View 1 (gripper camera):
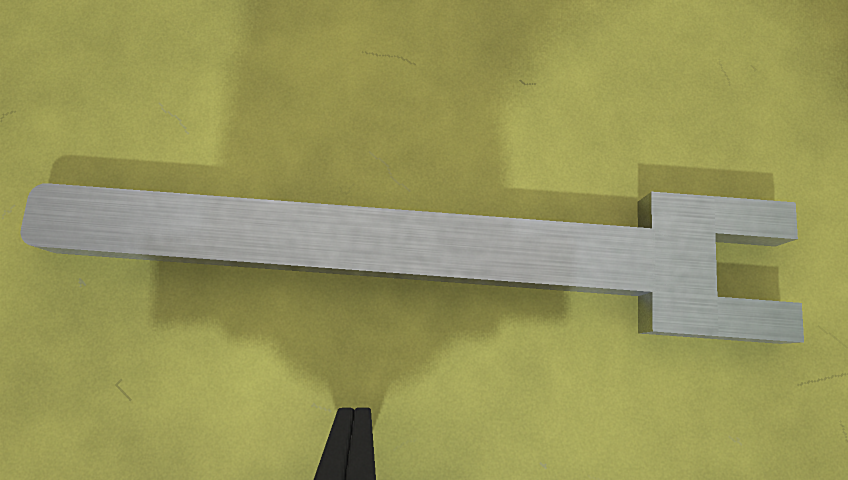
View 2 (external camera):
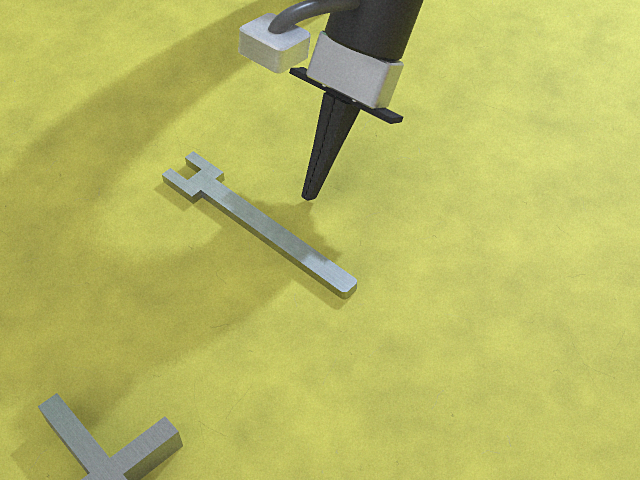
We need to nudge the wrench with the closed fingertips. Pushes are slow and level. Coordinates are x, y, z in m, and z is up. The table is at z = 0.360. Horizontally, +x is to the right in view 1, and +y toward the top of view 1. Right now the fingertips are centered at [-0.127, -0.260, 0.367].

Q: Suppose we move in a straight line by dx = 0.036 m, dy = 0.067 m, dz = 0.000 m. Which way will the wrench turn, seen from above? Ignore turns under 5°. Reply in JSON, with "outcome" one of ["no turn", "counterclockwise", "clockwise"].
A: {"outcome": "no turn"}

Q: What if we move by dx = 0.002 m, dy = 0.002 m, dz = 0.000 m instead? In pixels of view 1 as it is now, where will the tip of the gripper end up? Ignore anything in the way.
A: [362, 420]
